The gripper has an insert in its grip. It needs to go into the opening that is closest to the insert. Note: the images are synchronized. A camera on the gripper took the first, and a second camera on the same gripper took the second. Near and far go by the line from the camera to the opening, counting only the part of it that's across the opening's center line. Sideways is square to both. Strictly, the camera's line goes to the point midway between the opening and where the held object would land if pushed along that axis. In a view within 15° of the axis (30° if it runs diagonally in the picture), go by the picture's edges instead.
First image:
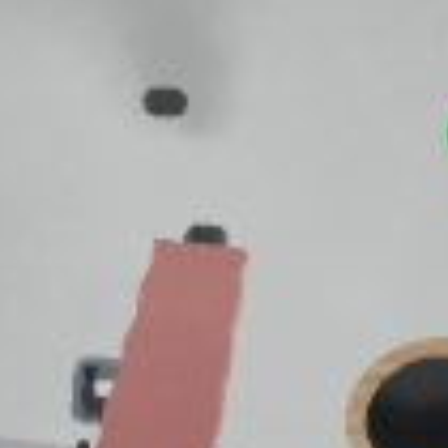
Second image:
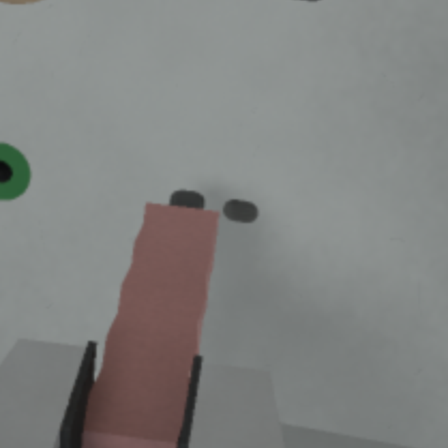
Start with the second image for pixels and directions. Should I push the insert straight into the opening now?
Not yet. Swing the insert's back end 5.5° left, pivoting on its leading end. Move the insert 8 mm right and 7 mm farther from the camera. Then slide it straight in.

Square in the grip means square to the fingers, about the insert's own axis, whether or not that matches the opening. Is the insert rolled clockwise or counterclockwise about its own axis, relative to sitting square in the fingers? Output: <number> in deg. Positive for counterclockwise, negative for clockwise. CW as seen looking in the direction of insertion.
0.0
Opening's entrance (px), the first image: (164, 102)
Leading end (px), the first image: (207, 235)
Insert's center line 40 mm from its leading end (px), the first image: (170, 398)
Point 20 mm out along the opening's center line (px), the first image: (163, 159)
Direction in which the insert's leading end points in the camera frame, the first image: [0.11, -0.46, 0.88]
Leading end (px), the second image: (187, 198)
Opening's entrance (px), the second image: (240, 211)
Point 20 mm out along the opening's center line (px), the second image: (218, 264)
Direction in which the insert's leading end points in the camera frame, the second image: [0.11, -0.46, 0.88]
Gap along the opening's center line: 19 mm
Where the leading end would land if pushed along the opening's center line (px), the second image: (211, 152)
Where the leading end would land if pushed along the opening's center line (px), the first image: (204, 176)

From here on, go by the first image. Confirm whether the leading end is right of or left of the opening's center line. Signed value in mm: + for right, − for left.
5

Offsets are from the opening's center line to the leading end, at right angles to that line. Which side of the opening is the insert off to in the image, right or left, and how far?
Right, 5 mm

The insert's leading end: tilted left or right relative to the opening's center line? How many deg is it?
Right, 5.8°
